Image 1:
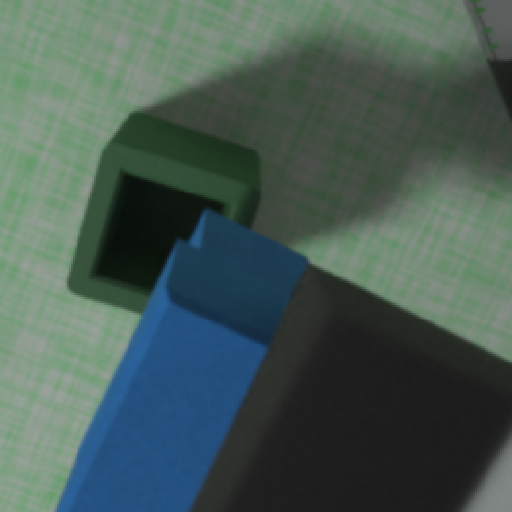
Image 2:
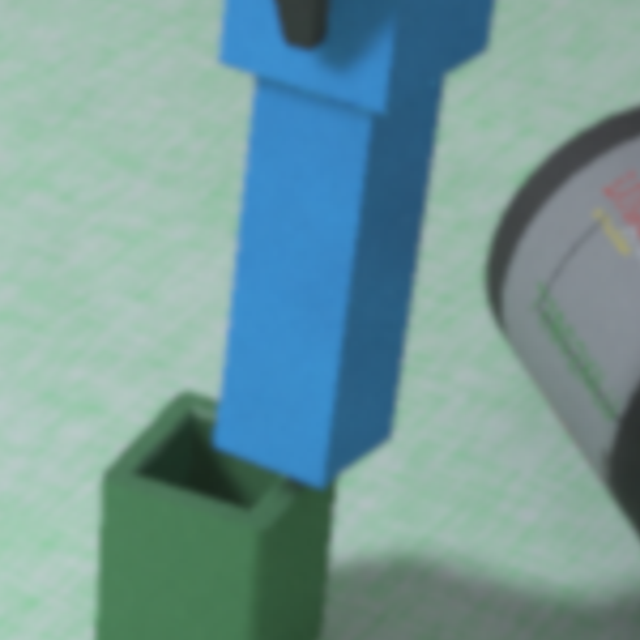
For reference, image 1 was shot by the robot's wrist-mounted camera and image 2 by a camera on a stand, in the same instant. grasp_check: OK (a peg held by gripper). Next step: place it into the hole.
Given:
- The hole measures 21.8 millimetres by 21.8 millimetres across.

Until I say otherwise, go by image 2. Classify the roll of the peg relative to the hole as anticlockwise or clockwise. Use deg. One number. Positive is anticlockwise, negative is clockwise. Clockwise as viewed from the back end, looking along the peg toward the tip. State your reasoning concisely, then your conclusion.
Across its tip, its midline runs from [250, 421] to [357, 463]
Matched to the hole, that would run from [245, 425] to [361, 459]
So it's rolled about 8° clockwise
=> -8
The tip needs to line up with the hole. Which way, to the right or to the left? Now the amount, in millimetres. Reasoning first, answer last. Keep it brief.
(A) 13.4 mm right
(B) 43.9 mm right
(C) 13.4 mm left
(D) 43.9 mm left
Tip at [303, 442], hole at [222, 458]
Gap along the axis ≈ 9.1 mm
Pushed straight in, it lands at [299, 486]
Its miss has a component of 79.1 px to the right
Scale that way ≈ 5.92 px/mm
Offset = 79.1 / 5.92 = 13.4 mm
=> C
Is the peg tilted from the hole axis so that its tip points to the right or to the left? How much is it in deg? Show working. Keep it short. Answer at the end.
Tip at [303, 442]
50 mm back along its center line: [338, 170]
If it were straight, that would be at [328, 182]
The difference has a component of 9.2 px to the right
At about 6.44 px/mm, that's 9.2 / 6.44 = 1.4 mm
Its back end leans asin(1.4 / 50) = 2° that way, so its tip points to the left
=> left, 2 deg
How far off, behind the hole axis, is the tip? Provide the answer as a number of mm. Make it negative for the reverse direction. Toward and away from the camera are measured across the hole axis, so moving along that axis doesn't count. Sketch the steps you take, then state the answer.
Image 2: tip at [303, 442], hole at [222, 458]
Image 1: tip at [232, 282], hole at [162, 241]
Let g be the gap along the axis, d the offset away from image 2's camera, and s the offset to the right in image 2
s ≈ 13.4 mm
In image 2 it looks 3.3 mm out along the axis: 0.82 g + 0.57 d - 0.01 s = 3.3
In image 1 it looks 3.5 mm out along the axis: 0.27 g - 0.88 d - 0.39 s = 3.5
Solving: g = 9.1 mm, d = -7.1 mm
=> -7.1
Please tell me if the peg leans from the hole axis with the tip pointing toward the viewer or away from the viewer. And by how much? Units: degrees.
toward, 5 deg
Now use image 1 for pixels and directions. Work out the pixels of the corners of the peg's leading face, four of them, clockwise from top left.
[206, 208], [307, 256], [258, 354], [158, 307]
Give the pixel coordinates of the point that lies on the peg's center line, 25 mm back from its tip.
[233, 312]
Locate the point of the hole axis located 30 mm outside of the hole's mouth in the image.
[148, 286]
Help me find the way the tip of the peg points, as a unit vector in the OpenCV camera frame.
[-0.02, -0.25, 0.97]
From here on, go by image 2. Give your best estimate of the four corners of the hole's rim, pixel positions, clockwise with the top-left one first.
[194, 410], [307, 444], [251, 508], [136, 472]
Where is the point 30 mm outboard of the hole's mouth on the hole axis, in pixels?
[233, 311]
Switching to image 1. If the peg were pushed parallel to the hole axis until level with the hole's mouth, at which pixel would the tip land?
[233, 269]
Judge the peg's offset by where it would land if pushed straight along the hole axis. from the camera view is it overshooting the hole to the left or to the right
to the right
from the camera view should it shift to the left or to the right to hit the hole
to the left
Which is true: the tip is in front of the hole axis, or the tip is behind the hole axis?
behind
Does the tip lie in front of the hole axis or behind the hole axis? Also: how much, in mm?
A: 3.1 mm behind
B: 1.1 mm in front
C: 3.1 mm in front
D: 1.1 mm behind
A
